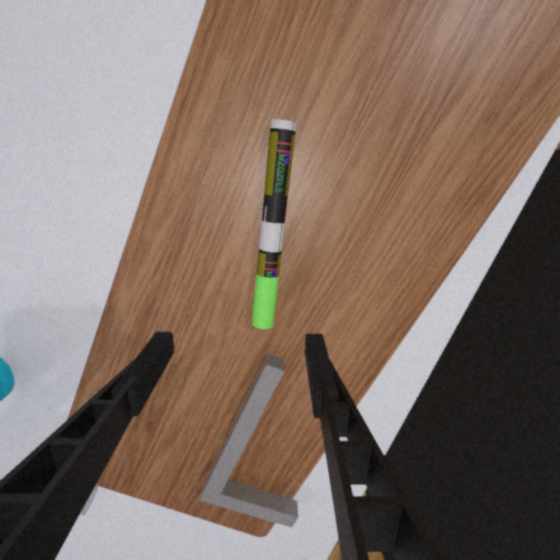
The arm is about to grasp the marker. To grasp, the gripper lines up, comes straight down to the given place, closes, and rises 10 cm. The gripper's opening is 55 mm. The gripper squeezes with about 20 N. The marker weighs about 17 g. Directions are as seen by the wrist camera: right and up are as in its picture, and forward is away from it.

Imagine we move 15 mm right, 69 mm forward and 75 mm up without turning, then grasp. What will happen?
The fingers miss it, and close on air.

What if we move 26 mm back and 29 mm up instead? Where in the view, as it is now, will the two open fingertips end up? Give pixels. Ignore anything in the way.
(148, 271) and (310, 273)

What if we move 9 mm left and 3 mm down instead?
(152, 350) and (283, 351)

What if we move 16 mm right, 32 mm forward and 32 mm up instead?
(224, 269) and (330, 271)

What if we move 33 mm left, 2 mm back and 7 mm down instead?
(93, 360) and (226, 361)

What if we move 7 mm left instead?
(158, 342) and (288, 343)

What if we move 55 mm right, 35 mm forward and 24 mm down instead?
(300, 375) and (403, 376)

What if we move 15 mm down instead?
(174, 379) and (304, 380)

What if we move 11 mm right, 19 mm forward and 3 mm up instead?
(210, 328) and (324, 329)
